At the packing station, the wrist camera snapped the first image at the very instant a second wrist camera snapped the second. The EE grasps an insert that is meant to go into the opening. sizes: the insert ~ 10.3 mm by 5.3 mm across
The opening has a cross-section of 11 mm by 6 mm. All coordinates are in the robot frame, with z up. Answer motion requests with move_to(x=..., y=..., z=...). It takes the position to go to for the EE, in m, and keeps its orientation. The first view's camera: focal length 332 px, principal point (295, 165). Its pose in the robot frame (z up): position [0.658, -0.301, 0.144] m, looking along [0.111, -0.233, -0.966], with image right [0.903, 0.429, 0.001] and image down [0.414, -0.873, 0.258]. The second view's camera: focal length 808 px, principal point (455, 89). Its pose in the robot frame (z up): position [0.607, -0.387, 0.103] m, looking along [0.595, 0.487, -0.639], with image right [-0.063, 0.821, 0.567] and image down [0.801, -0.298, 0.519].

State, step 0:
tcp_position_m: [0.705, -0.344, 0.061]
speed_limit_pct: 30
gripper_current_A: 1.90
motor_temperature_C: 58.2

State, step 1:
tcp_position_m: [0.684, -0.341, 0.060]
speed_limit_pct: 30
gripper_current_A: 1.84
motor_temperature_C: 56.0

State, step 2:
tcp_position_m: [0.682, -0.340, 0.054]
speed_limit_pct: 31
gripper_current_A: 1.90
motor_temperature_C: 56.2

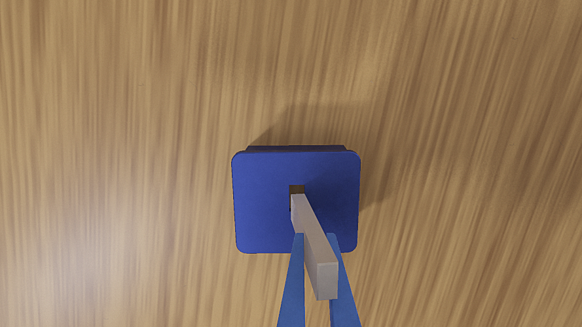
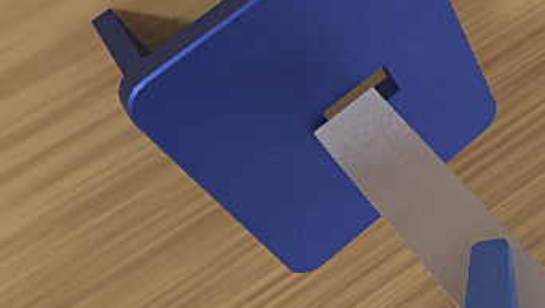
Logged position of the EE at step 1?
[0.684, -0.341, 0.060]
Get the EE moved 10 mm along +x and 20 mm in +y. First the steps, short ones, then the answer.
Now at [0.682, -0.340, 0.054]
Move by [0.010, 0.020, 0.000]
x: 0.682 + 0.010 = 0.692
y: -0.340 + 0.020 = -0.320
z: 0.054 + 0.000 = 0.054
=> move_to(x=0.692, y=-0.320, z=0.054)
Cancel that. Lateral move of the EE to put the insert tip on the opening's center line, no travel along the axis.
move_to(x=0.681, y=-0.337, z=0.054)
